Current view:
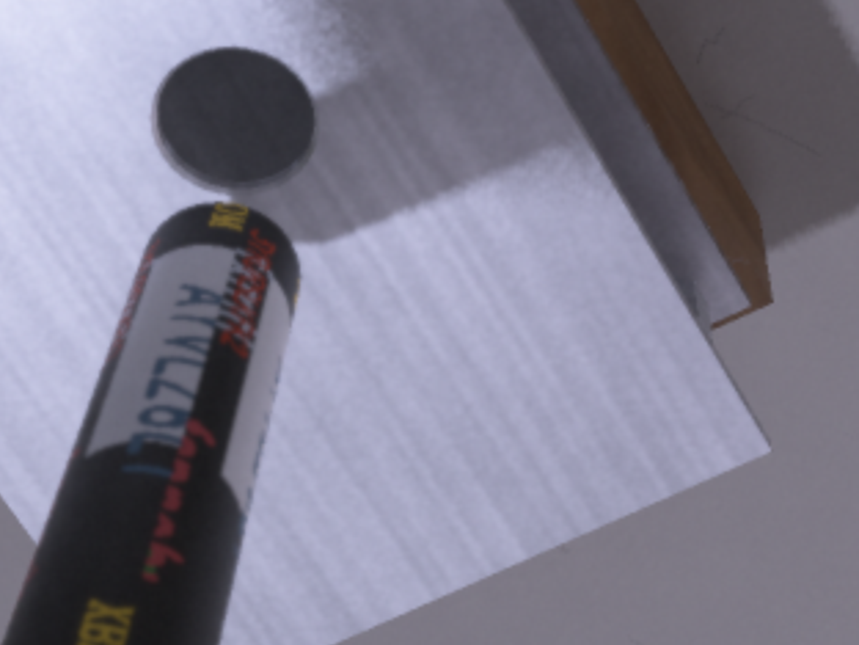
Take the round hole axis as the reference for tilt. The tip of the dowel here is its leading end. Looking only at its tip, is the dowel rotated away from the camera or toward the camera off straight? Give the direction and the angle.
Away from the camera, 4°
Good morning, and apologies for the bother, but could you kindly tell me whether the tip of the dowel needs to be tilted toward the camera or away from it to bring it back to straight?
Toward
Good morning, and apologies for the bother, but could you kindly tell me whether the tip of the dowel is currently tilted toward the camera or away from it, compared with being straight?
Away
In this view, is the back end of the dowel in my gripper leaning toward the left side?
Yes
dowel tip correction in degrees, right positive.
-2
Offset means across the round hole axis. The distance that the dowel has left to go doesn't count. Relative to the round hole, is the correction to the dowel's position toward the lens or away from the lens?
Toward the lens
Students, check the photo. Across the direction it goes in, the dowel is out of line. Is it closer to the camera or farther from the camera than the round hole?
Farther
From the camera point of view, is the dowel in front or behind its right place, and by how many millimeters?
Behind, 6.6 mm
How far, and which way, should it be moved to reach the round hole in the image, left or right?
1.8 mm left
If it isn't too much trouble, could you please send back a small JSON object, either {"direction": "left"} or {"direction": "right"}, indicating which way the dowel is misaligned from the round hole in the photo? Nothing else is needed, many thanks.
{"direction": "right"}
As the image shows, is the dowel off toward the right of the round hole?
Yes
